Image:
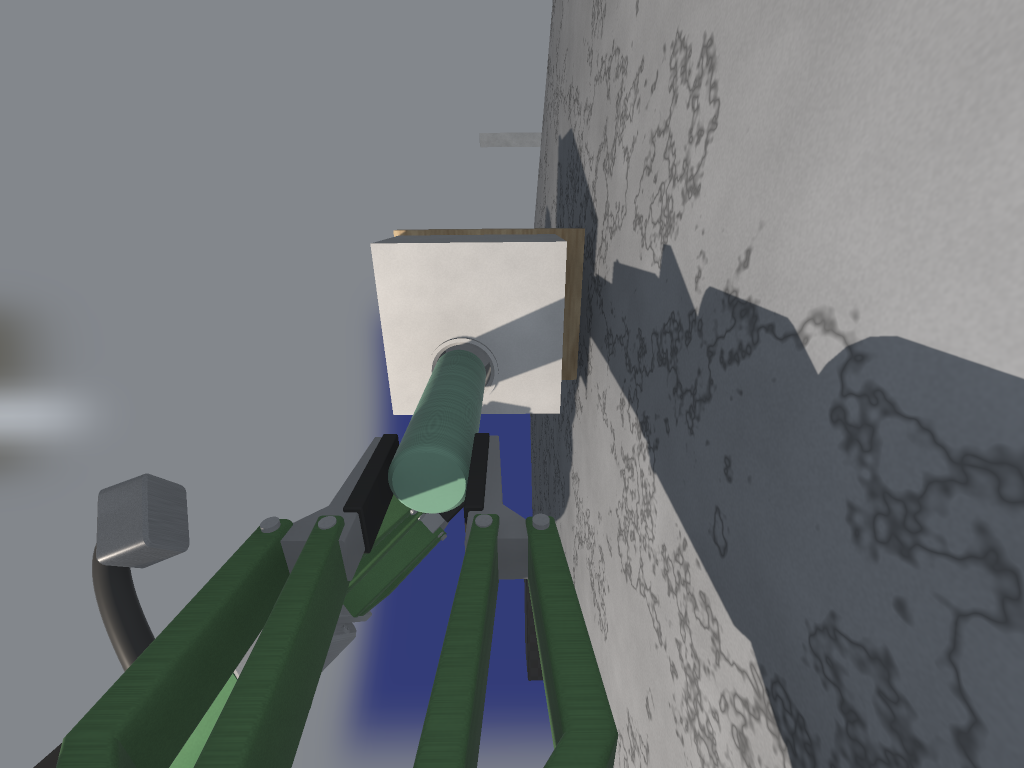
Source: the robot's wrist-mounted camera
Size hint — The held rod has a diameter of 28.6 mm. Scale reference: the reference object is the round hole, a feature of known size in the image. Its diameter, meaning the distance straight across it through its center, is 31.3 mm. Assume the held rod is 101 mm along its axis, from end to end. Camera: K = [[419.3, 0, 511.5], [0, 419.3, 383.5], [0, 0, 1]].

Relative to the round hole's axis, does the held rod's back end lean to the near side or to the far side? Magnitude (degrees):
0°
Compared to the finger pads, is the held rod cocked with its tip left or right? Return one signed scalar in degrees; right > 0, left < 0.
0
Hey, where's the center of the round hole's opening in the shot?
(463, 372)
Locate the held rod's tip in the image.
(460, 372)
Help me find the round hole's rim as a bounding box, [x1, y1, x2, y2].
[435, 345, 490, 397]
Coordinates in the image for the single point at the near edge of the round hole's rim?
(470, 346)
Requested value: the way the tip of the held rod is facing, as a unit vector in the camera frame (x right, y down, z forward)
[-0.01, -0.39, 0.92]
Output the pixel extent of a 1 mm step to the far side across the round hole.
1.6
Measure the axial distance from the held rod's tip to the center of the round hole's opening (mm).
1 mm
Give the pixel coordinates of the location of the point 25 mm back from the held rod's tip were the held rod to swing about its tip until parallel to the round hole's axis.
(455, 391)
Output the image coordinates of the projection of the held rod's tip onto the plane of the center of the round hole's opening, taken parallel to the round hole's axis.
(460, 372)
